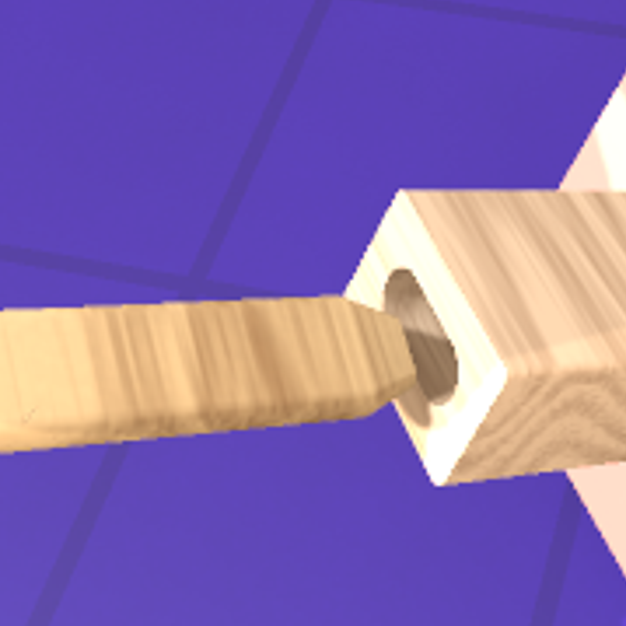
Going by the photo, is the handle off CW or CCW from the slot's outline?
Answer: It's off 14.9° CW.

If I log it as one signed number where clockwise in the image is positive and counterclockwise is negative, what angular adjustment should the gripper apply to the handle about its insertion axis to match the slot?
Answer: -14.9°

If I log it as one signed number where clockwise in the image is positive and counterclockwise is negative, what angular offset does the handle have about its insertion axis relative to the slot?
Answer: 14.9°

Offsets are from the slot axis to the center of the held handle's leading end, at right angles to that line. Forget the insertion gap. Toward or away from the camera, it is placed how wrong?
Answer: Too far away from the camera

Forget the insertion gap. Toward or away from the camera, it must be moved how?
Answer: Toward the camera

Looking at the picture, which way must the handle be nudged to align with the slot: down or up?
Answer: Up
